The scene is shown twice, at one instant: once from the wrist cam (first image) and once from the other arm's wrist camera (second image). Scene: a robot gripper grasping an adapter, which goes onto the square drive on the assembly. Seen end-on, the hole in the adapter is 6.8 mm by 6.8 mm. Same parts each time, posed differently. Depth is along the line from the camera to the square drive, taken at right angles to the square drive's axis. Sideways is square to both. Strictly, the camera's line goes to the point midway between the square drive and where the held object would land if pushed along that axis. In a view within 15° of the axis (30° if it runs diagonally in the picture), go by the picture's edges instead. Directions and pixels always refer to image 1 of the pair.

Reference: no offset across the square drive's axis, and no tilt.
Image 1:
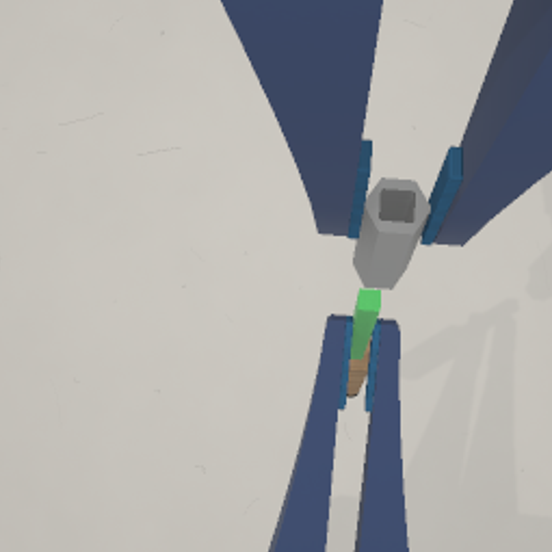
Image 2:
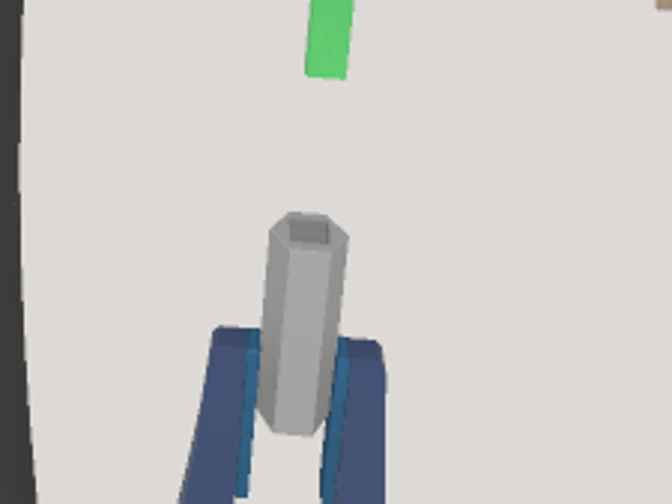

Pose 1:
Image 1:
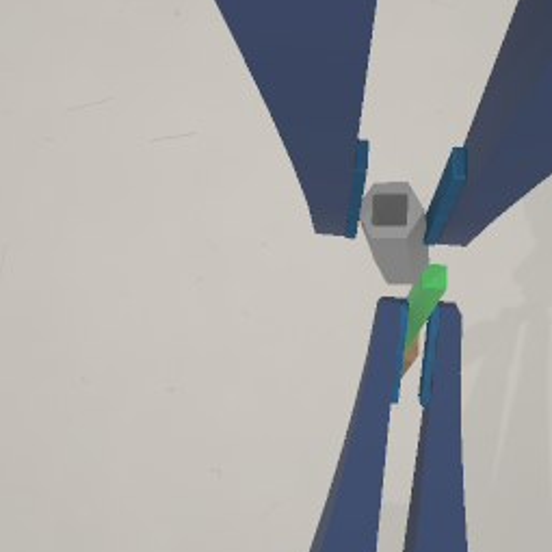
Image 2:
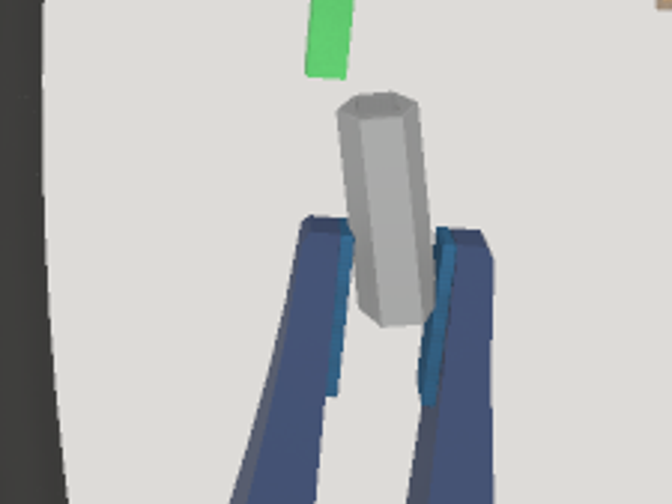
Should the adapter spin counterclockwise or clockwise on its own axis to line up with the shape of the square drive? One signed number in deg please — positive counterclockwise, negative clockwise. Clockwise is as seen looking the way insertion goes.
0
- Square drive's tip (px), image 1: (434, 276)
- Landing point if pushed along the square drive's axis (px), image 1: (399, 269)
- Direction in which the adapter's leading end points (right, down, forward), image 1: [0.20, 0.35, 0.92]

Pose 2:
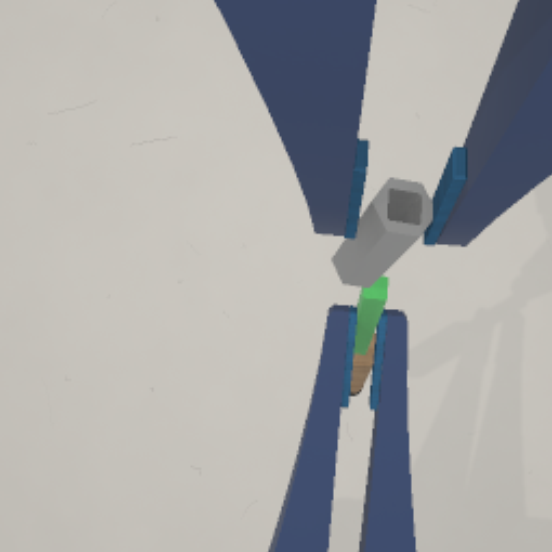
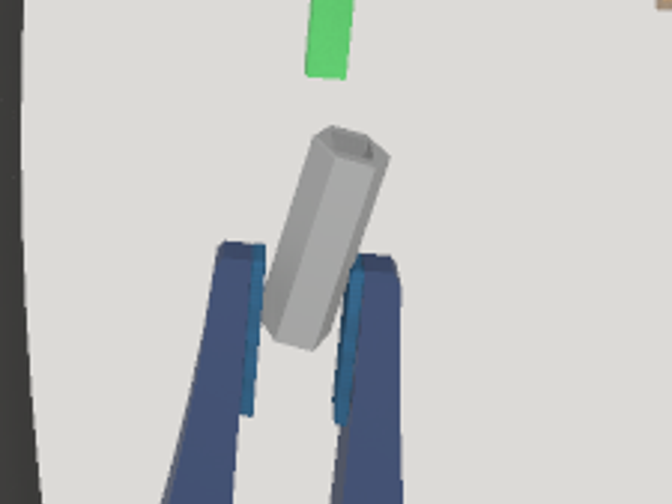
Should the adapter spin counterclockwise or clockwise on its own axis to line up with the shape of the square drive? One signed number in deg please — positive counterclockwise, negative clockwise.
0
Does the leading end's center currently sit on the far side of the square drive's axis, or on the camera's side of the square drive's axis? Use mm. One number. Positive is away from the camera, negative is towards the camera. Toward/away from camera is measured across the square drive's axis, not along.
0.2
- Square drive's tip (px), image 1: (375, 287)
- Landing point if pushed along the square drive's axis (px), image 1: (354, 280)
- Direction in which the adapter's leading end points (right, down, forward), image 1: [-0.19, 0.38, 0.91]

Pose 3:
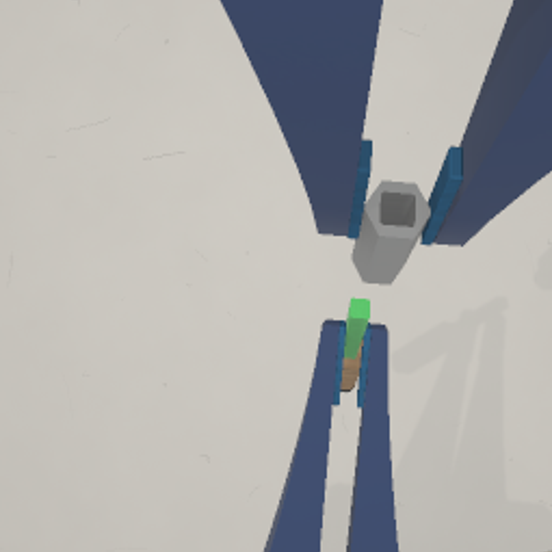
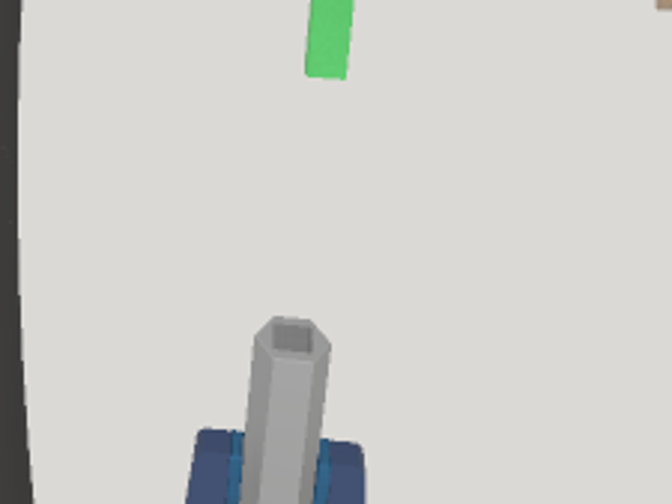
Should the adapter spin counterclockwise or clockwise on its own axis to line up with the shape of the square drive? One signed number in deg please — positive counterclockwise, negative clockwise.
0
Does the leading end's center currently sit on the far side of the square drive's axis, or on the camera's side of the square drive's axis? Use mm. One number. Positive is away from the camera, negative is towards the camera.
-0.6
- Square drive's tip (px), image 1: (360, 308)
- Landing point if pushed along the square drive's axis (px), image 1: (363, 311)
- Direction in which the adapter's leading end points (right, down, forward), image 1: [0.00, 0.35, 0.94]

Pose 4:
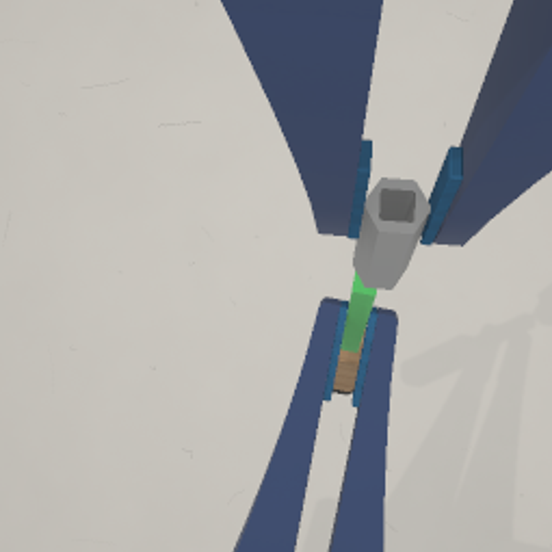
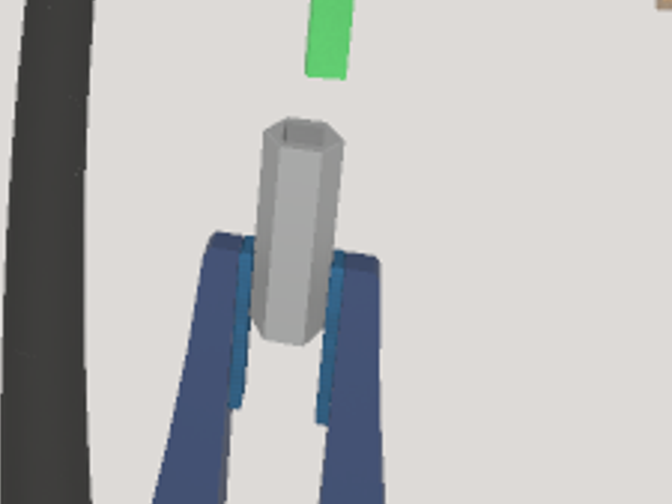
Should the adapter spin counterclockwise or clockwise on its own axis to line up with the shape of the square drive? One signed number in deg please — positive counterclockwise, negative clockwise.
-6
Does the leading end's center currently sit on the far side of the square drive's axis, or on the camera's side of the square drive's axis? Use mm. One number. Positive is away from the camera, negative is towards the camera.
0.9
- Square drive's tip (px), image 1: (365, 282)
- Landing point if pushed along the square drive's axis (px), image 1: (375, 281)
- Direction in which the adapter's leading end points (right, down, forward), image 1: [0.00, 0.40, 0.92]
